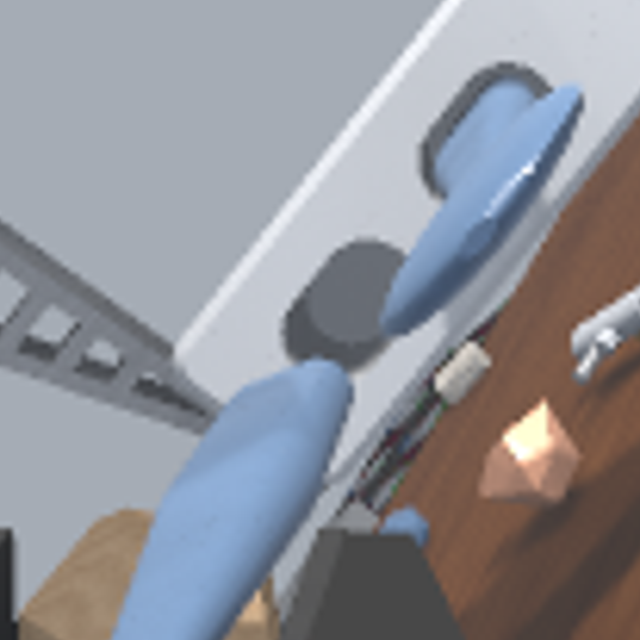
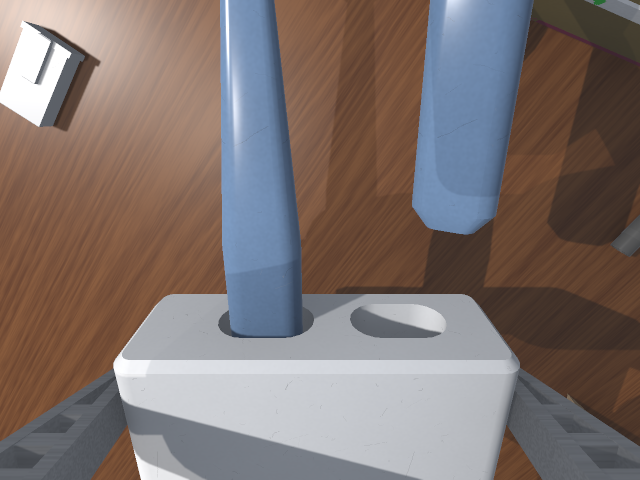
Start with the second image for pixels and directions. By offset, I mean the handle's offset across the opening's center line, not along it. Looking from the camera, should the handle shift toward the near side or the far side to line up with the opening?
Near side
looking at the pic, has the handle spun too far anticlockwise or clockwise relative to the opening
clockwise
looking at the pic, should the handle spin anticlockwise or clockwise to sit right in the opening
anticlockwise
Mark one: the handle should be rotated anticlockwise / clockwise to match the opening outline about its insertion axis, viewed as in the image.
anticlockwise
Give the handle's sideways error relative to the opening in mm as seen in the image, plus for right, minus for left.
+9 mm
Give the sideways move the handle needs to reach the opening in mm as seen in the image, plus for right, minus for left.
-9 mm
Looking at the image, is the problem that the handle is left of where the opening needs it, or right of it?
It's right of it.
